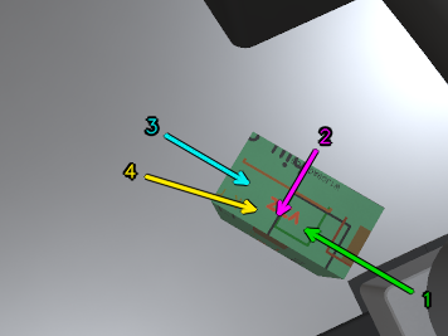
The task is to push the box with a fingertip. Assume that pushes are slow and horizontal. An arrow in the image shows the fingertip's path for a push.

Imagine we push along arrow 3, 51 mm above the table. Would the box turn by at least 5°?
No
